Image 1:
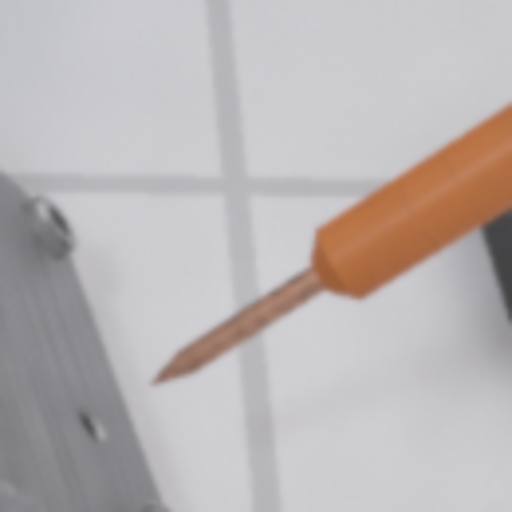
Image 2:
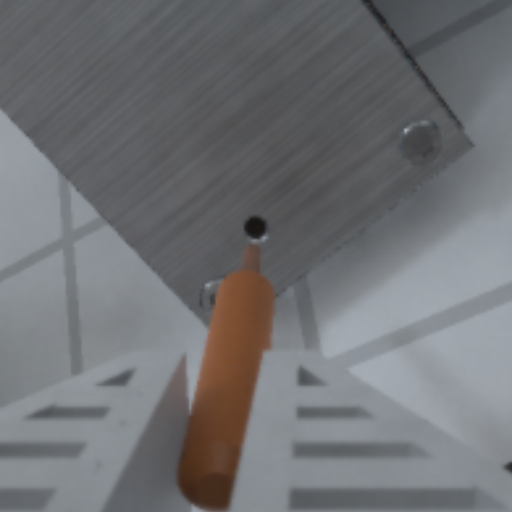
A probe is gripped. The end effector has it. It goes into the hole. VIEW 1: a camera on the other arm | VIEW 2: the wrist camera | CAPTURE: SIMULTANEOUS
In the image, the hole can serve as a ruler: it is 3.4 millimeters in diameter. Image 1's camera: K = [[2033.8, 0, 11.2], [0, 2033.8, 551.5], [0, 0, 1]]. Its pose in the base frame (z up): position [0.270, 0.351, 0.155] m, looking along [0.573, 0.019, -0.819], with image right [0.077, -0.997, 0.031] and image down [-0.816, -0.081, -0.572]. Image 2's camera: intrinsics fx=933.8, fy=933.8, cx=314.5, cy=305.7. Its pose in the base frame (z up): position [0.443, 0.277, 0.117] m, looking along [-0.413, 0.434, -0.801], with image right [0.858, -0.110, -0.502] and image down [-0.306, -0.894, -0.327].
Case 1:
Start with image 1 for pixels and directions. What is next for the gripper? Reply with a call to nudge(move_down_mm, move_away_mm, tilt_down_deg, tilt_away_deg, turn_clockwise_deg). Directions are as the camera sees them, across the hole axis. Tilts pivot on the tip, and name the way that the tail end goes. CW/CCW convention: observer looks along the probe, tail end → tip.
nudge(0.0, -0.2, 0, -1, 0)

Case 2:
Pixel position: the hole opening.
[91, 423]

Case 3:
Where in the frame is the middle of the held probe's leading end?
[151, 384]

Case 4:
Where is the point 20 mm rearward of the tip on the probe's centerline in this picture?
[348, 258]

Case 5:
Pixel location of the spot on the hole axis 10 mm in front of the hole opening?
[184, 363]

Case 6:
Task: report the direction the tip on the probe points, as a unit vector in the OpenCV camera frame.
[-0.80, 0.49, 0.35]

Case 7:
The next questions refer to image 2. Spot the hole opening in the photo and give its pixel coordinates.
[255, 229]

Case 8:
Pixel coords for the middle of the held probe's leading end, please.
[254, 243]

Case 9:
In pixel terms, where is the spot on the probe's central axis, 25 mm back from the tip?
[243, 317]

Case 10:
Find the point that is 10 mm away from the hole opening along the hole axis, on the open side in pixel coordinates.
[251, 252]

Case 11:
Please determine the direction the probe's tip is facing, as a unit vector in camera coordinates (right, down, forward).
[-0.01, -0.40, 0.91]

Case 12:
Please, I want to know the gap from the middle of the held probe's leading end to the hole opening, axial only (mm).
6.5

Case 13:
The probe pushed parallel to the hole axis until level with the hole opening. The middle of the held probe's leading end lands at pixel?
[256, 229]

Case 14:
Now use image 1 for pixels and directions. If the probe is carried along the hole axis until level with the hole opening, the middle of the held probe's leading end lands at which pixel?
[91, 423]
